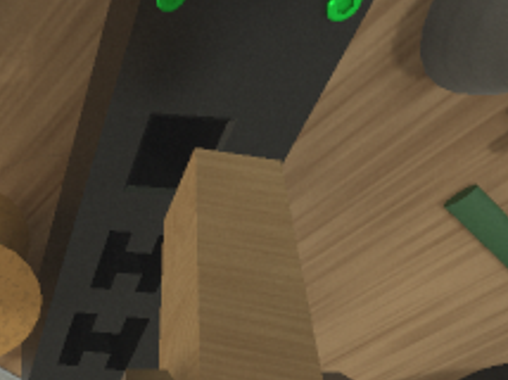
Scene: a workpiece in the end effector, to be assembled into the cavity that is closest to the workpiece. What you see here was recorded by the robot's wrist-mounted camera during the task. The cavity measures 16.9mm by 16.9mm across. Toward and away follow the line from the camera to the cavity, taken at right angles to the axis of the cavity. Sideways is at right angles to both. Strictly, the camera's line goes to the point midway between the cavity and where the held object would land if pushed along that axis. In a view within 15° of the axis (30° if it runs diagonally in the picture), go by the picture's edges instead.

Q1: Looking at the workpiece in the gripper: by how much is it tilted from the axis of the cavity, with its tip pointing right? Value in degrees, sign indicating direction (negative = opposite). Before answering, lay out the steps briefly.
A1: Tip at [218, 192]
50 mm back along its center line: [229, 361]
If it were straight, that would be at [287, 371]
The difference has a component of 51.6 px left
At about 7.82 px/mm, that's 51.6 / 7.82 = 6.6 mm
Its tail end leans asin(6.6 / 50) = 8° that way, so its tip points right
So: 8
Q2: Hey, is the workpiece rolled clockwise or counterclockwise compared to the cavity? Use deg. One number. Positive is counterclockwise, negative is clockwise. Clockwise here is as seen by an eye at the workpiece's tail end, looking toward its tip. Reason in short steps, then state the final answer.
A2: Across its tip, its midline runs from [178, 186] to [259, 199]
Matched to the cavity, that would run from [178, 186] to [259, 199]
So it's rolled about 0°
So: 0
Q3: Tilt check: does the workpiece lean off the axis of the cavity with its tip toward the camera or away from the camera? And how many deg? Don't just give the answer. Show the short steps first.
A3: If it were straight, the workpiece would be seen about 35° from end-on
It's seen about 29° from end-on
Its tail end leans 35 - 29 = 6° toward the camera, so its tip points away from the camera
So: away, 6°
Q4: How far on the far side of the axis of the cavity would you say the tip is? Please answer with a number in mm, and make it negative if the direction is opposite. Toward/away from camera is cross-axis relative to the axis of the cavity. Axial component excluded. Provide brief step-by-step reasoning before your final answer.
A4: Tip at [218, 192], cavity at [176, 157]
Gap along the axis ≈ 29.3 mm
Pushed straight in, it lands at [192, 123]
Its miss has a component of 22.6 px toward the camera
Scale that way ≈ 3.8 px/mm
Offset = 22.6 / 3.8 = 5.9 mm
So: -5.9
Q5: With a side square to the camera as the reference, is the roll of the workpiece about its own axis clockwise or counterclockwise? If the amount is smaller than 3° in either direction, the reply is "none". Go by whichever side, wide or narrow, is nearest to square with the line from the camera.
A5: clockwise
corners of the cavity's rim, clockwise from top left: [154, 118], [229, 123], [197, 193], [129, 187]
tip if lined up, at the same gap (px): [200, 227]
